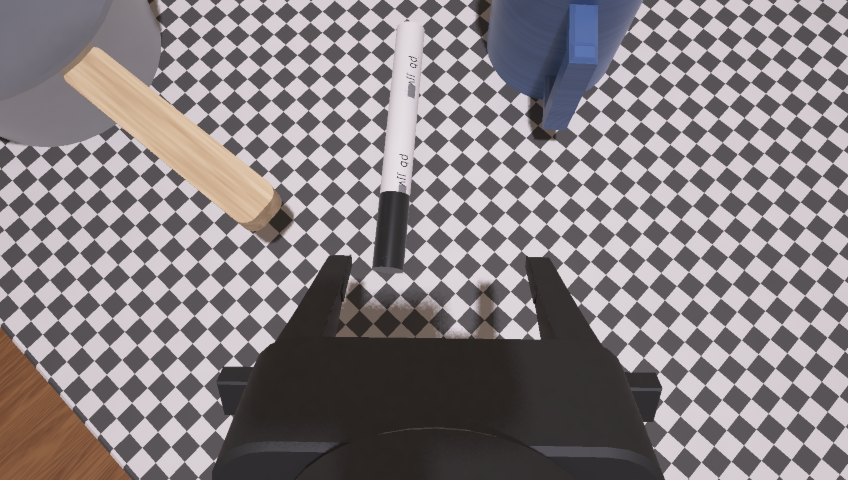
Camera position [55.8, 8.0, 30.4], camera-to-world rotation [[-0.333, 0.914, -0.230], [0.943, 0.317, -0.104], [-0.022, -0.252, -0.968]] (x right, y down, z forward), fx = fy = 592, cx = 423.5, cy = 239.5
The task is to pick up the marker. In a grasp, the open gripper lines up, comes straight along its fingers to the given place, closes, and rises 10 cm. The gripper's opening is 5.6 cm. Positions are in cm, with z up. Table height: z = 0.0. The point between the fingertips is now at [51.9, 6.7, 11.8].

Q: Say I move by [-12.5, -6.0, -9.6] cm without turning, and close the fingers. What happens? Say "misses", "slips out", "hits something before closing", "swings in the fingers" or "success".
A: misses

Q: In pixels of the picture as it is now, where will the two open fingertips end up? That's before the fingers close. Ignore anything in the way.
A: [356, 48] and [460, 49]
